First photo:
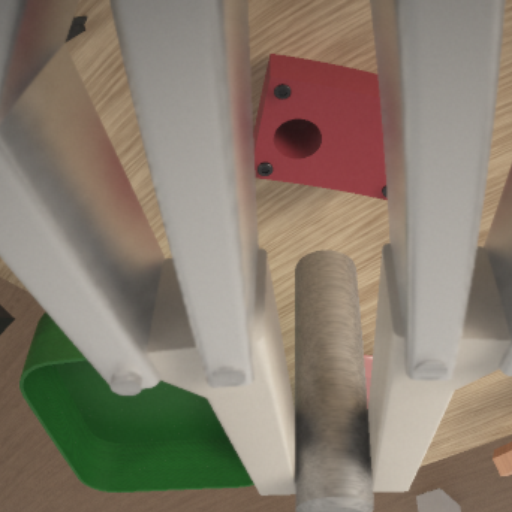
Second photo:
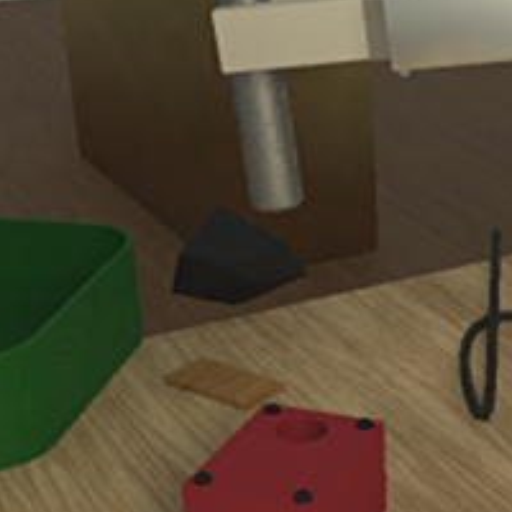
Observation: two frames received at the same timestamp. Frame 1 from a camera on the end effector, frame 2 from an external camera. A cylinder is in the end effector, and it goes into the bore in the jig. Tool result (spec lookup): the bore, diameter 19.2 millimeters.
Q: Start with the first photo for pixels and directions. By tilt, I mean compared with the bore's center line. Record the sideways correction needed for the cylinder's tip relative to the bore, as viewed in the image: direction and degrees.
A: Left, 3°
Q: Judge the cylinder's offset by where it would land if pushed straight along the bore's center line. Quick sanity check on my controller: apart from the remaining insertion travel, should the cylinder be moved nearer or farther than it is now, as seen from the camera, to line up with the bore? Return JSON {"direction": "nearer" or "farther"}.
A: {"direction": "nearer"}
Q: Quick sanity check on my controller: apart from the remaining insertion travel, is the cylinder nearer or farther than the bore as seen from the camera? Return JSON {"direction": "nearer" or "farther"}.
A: {"direction": "farther"}
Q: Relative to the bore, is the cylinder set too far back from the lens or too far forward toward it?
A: Too far back from the lens, 2 mm.
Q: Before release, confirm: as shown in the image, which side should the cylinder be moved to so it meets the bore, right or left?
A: Left
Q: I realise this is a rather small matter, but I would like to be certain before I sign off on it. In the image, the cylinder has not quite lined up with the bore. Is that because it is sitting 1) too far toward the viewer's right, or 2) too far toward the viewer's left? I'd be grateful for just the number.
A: 1
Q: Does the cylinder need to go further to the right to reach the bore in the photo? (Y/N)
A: N
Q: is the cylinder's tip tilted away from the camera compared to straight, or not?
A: no
